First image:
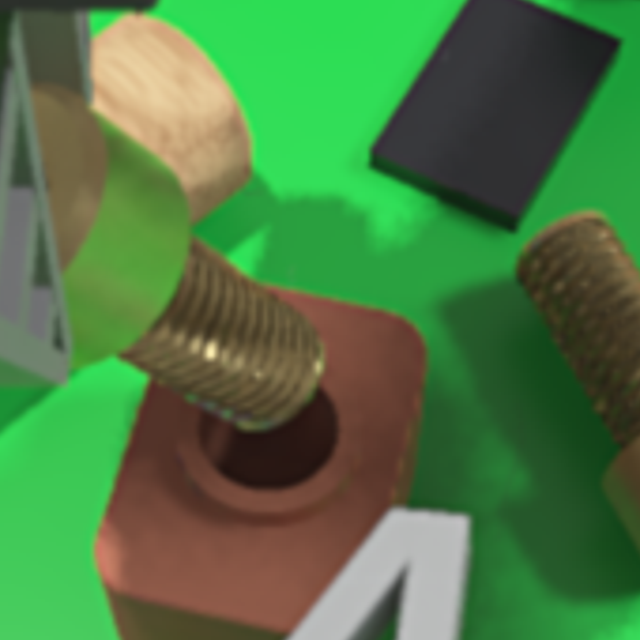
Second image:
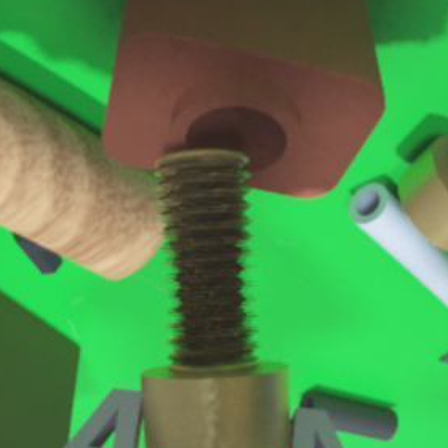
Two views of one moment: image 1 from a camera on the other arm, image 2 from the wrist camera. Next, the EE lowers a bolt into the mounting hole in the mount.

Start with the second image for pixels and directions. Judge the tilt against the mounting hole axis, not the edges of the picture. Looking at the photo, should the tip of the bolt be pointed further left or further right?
It should be pointed further right.

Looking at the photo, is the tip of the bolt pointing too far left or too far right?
It's pointing too far left.

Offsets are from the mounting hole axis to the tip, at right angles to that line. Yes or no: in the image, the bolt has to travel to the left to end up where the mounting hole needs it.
No

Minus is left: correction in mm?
5.8 mm

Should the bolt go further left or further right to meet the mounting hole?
right

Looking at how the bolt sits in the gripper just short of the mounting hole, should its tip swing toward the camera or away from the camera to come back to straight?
Its tip should swing 30° away from the camera.

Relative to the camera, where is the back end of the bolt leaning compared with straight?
Away from the camera

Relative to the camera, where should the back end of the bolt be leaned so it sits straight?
Toward the camera
